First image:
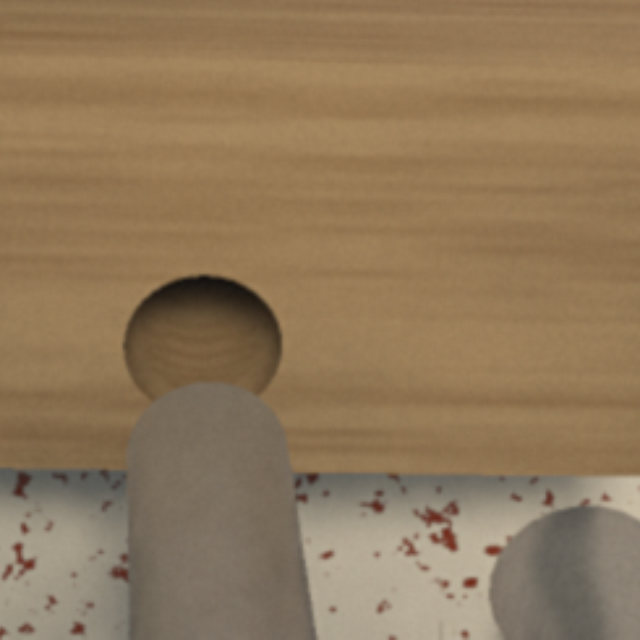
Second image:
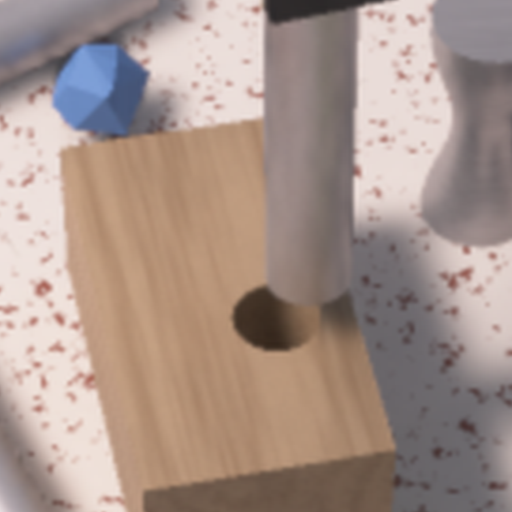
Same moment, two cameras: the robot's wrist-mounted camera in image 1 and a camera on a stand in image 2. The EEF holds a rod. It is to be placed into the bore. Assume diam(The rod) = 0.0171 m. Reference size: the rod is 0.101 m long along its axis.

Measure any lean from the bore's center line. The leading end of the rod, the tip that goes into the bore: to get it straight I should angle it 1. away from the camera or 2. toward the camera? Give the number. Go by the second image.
1

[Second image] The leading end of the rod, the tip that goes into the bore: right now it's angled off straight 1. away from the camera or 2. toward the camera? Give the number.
2

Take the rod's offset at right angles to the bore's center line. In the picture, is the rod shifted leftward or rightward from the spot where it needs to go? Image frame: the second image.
It's shifted rightward.

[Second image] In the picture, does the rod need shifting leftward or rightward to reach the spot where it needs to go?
It needs shifting leftward.

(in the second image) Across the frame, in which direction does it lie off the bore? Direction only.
right

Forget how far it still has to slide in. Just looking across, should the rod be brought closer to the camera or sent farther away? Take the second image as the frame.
closer

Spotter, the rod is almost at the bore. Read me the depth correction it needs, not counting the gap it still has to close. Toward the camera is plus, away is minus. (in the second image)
+1.9 mm

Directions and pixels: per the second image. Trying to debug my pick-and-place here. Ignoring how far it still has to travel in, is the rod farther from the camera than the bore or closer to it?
Farther
